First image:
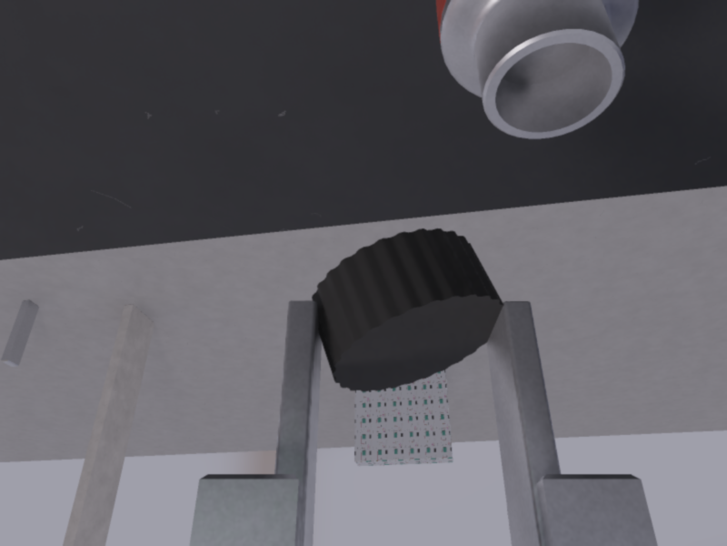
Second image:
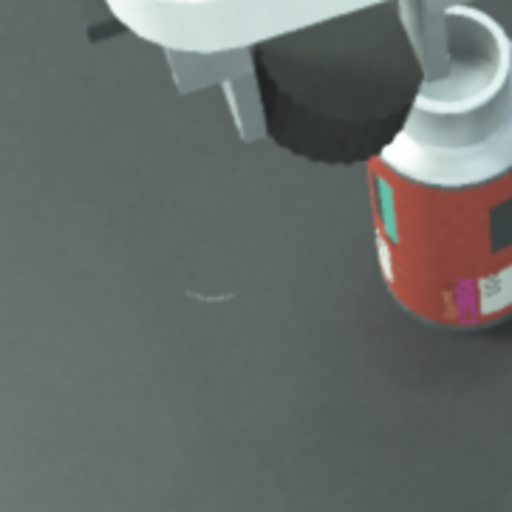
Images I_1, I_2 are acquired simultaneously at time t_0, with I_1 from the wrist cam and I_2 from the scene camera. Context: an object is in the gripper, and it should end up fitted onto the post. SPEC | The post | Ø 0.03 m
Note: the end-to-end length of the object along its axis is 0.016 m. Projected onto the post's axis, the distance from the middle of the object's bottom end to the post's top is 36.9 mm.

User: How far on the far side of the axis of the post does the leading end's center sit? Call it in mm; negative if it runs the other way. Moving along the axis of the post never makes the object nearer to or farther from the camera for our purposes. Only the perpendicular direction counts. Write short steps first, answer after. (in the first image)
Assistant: The first image: leading end at x=393, y=284, post at x=552, y=91
The second image: leading end at x=326, y=96, post at x=449, y=57
Let g be the gap along the axis, d the offset away from the first image's camera, and s the offset to the right in the first image
s ≈ -38.9 mm
In the first image it looks 27.8 mm out along the axis: 0.69 g + 0.7 d + 0.15 s = 27.8
In the second image it looks -6.5 mm out along the axis: 0.51 g - 0.74 d + 0.44 s = -6.5
Solving: g = 37.3 mm, d = 11.3 mm
Answer: +11.3
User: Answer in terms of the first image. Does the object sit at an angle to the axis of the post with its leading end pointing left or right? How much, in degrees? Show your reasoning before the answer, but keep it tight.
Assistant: Leading end at x=393, y=284
10 mm back along its center line: x=410, y=323
If it were straight, that would be at x=394, y=326
The difference has a component of 15.4 px right
At about 4.8 px/mm, that's 15.4 / 4.8 = 3.2 mm
Its tail end leans asin(3.2 / 10) = 19° that way, so its leading end points left
Answer: 19 degrees left
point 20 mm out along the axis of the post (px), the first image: x=570, y=159
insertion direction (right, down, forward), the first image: [0.00, -0.85, 0.53]
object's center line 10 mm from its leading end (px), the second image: x=336, y=69
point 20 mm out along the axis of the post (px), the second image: x=446, y=13
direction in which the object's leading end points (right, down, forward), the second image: [-0.27, 0.51, 0.82]
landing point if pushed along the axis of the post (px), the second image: x=338, y=175
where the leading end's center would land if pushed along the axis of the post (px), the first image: x=389, y=156
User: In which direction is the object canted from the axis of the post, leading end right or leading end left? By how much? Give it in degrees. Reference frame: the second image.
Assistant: 18 degrees left
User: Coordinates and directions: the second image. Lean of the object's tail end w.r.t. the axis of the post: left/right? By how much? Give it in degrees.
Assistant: 18 degrees right
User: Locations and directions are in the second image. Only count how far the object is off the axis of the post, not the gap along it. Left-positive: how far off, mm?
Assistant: 29.0 mm
